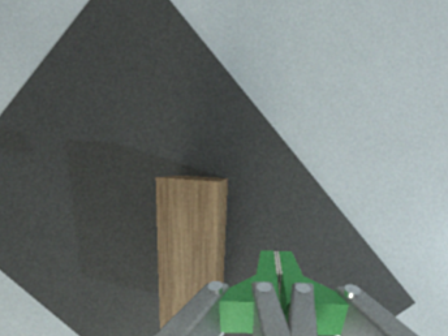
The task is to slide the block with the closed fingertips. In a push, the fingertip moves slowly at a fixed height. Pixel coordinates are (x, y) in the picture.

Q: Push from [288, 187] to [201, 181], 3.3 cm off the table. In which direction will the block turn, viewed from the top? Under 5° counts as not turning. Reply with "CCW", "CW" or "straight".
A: CCW
